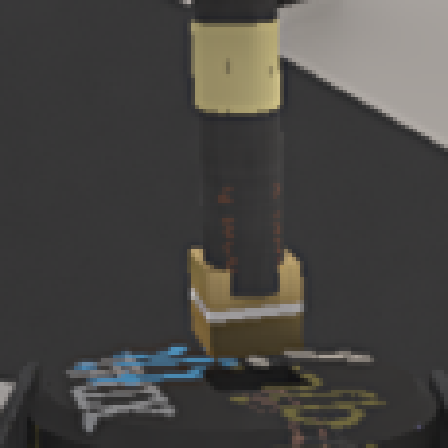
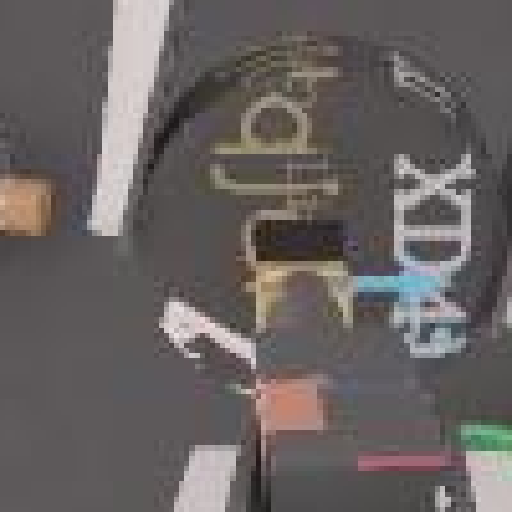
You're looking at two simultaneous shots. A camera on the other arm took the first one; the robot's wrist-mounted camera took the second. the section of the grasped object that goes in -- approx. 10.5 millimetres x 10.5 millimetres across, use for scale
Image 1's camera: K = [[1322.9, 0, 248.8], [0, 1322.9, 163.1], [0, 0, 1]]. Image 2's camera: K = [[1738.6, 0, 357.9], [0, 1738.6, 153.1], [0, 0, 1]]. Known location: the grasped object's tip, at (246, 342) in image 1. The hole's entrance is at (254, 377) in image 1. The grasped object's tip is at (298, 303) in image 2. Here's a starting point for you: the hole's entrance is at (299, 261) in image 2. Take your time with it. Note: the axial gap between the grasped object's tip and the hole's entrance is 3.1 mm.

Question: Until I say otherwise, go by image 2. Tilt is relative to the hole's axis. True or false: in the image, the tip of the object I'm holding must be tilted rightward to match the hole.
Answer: True
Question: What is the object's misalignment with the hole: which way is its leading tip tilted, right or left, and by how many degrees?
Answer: Left, 4 degrees
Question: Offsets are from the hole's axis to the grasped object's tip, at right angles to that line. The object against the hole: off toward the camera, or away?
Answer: away
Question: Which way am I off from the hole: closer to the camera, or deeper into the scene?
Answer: Deeper into the scene.
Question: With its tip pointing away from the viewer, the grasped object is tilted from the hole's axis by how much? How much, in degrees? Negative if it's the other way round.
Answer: 7
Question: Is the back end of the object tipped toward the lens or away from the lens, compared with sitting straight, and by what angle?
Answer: Toward the lens, 7°
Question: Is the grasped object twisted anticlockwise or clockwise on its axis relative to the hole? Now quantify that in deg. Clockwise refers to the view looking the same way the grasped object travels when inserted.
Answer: 0°
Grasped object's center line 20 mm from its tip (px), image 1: (240, 173)
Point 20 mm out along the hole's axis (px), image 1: (253, 200)
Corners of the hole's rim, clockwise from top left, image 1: (197, 370), (287, 364), (314, 385), (217, 391)
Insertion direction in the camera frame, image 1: [0.00, 1.00, 0.06]
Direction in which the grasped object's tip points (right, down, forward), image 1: [0.04, 0.98, 0.19]
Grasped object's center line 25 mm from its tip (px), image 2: (314, 382)
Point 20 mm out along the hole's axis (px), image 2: (301, 337)
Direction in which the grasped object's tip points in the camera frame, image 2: [-0.10, -0.25, 0.96]
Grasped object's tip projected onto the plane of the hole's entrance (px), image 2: (298, 292)
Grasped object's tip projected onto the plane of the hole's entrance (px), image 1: (246, 369)
